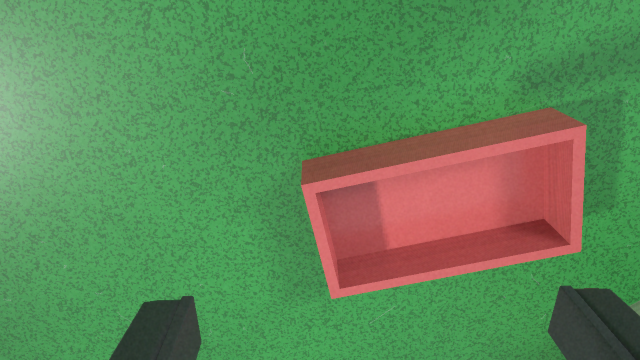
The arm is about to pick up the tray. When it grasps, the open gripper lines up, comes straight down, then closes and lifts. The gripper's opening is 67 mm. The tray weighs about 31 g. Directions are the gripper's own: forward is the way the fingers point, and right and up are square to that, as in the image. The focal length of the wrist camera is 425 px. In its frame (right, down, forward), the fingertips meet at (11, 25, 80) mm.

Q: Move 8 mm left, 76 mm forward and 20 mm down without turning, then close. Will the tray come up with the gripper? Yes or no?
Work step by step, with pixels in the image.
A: Open fingertips: (232, 213) and (412, 209)
Their height above the table: 13 mm
Way in: clear.
The fingers overlap it by 9 mm from their tips.
Width at the pads: 5 mm
Once gripped, the pads press on it head-on.
Weight: about 31 g
Center of mass: (436, 201), 46 mm horizontally from the middle of where it's gripped
The pads can hold that.
Answer: Yes

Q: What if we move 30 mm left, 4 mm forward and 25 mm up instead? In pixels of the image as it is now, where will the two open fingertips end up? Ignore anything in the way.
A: (5, 191) and (395, 181)

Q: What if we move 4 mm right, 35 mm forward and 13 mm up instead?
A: (241, 177) and (507, 170)

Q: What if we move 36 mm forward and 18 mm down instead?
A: (237, 277) and (473, 270)

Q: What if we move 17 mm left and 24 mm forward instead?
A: (152, 249) and (432, 242)
